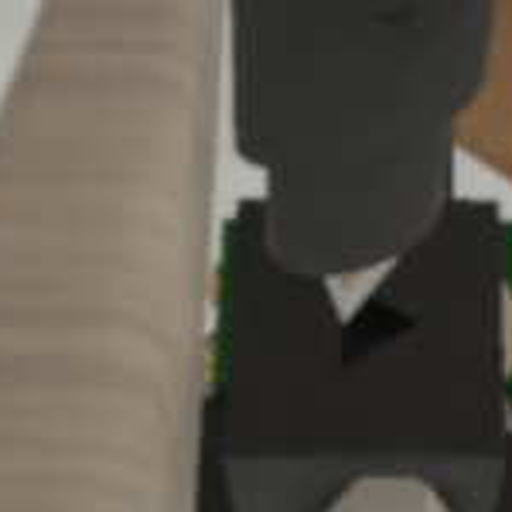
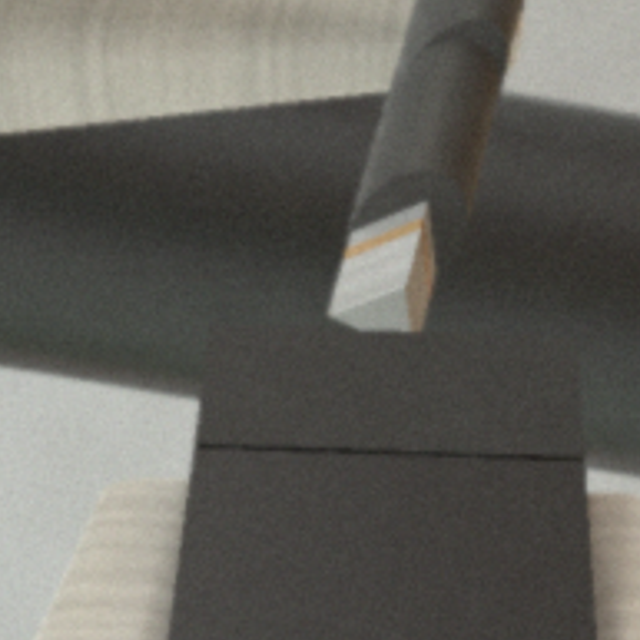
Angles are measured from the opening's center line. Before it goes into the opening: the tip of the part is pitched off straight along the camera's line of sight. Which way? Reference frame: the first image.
Toward the lens

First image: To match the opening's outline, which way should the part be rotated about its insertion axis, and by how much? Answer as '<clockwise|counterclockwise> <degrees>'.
clockwise 23

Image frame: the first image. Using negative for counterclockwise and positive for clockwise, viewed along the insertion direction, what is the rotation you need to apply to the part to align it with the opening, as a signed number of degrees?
+23°

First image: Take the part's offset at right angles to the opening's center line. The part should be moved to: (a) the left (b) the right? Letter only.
b

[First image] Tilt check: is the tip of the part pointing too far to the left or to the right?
left

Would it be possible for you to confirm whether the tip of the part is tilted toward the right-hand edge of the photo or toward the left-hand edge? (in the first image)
It is tilted toward the left-hand edge.

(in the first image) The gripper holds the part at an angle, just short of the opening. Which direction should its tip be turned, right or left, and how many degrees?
Right, 2 degrees

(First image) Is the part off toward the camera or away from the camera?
toward the camera

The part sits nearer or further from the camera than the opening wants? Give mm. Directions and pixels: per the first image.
Nearer, 1 mm.

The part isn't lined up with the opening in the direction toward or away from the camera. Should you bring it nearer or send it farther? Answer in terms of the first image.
Farther
